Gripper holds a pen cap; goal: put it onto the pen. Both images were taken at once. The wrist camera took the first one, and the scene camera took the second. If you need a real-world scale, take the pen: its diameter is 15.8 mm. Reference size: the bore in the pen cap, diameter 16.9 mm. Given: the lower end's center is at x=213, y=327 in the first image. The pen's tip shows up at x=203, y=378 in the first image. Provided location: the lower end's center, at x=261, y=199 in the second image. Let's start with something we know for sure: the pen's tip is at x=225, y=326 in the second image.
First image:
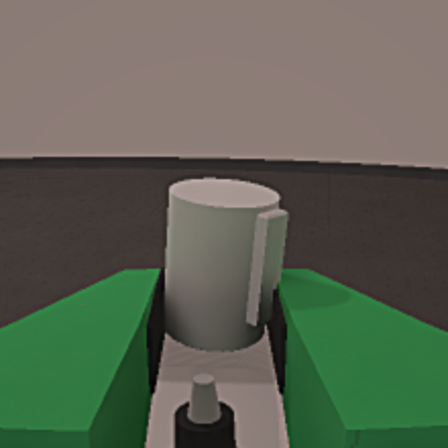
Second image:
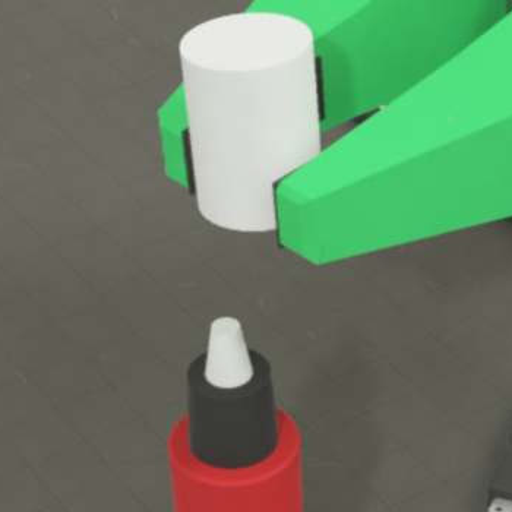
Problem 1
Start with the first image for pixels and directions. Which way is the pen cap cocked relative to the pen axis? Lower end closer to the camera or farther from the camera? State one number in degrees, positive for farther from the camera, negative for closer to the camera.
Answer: 1.3

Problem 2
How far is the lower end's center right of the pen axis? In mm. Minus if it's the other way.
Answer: 2.3

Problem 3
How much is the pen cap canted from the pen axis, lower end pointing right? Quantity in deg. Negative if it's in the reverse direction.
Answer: -4.7

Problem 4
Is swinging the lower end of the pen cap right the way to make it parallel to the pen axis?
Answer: yes

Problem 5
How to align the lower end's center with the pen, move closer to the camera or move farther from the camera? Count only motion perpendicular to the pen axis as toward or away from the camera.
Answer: farther

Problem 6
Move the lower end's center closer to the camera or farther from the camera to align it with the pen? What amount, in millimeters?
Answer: farther, 11.4 mm
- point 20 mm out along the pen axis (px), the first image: x=202, y=298
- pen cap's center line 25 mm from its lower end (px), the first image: x=223, y=207
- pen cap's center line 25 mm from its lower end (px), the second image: x=247, y=59
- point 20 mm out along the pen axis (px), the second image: x=218, y=226
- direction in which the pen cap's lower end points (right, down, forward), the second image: [0.07, 0.81, 0.58]
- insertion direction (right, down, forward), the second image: [0.03, 0.77, 0.64]
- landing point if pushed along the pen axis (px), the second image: x=266, y=290
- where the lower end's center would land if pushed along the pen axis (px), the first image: x=214, y=405

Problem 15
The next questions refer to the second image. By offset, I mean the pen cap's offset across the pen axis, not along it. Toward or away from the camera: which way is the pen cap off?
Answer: Away from the camera

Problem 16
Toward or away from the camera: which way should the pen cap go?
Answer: Toward the camera

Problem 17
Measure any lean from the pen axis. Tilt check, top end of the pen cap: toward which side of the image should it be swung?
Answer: Right

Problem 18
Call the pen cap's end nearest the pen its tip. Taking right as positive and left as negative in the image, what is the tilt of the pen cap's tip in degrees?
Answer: 2.0°
